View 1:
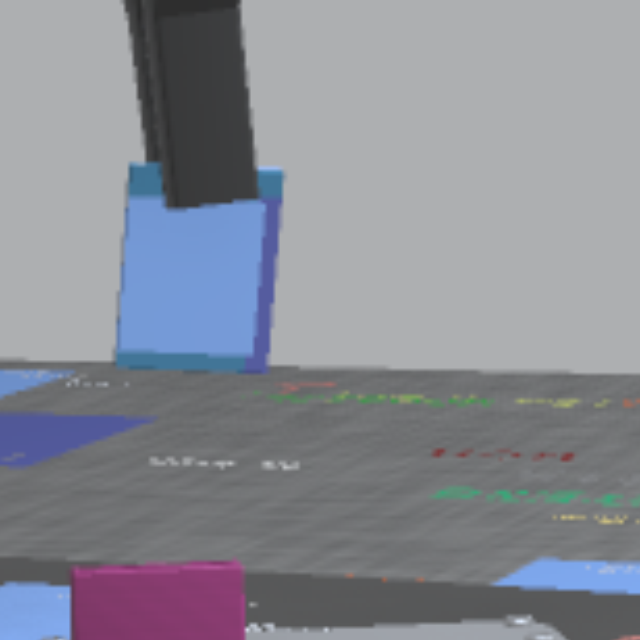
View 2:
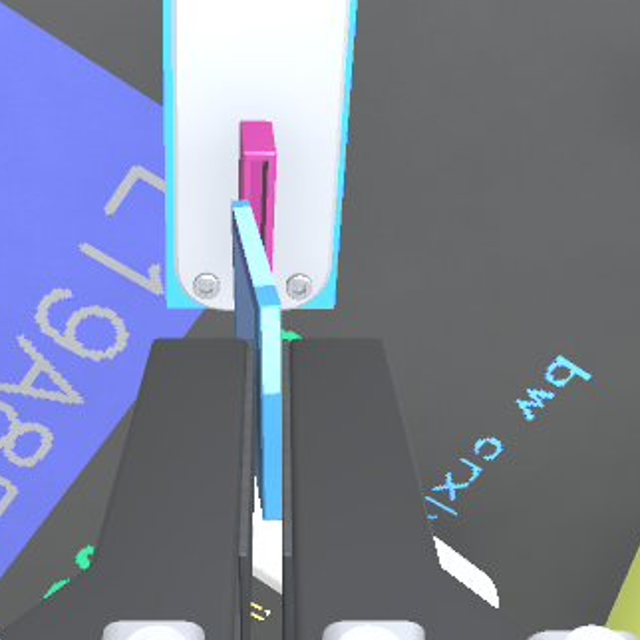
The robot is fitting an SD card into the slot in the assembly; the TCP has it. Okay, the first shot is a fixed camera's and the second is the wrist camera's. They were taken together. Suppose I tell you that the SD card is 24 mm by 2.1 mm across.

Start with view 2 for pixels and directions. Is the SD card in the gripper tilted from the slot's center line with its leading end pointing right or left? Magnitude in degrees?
left, 4 degrees
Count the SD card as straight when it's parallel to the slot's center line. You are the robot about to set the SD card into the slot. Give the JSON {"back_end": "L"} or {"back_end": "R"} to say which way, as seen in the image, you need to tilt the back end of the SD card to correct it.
{"back_end": "L"}
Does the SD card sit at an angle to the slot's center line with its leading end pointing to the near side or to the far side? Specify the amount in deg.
far side, 5 degrees
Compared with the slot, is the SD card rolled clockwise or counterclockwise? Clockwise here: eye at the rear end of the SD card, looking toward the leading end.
counterclockwise
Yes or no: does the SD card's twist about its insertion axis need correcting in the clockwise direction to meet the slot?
Yes
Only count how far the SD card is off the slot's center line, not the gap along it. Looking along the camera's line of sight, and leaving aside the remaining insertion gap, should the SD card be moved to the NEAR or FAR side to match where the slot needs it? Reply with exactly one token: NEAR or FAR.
FAR
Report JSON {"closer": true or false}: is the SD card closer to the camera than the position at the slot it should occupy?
{"closer": true}
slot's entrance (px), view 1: (156, 566)
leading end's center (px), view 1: (190, 370)
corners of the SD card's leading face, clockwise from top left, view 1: (113, 366), (264, 371), (267, 374), (115, 368)
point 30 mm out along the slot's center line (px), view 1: (151, 376)
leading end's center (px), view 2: (242, 291)
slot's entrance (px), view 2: (257, 235)
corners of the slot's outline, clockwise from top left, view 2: (250, 160), (268, 160), (262, 306), (246, 305)
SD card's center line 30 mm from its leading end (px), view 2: (269, 409)
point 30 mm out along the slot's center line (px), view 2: (266, 336)
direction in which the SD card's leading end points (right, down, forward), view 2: [-0.12, -0.40, 0.91]
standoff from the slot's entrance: 30.3 mm
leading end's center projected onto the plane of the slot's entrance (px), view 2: (236, 195)
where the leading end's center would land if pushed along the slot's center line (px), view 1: (195, 560)
